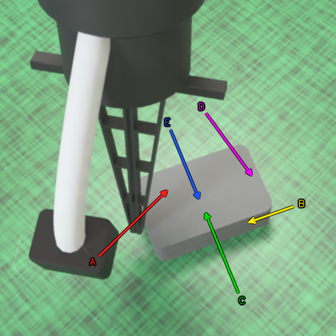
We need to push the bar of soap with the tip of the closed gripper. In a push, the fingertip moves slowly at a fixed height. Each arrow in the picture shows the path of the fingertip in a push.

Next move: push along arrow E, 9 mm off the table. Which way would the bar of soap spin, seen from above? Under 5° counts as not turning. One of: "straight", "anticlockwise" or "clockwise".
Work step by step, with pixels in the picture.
The push goes from [170, 130] to [198, 198].
In the picture, it goes mostly down.
The center of mass is at [202, 201].
The push's line passes through the center of mass.
Pushing down, through the center of mass, slides it with almost no turn.
Answer: straight
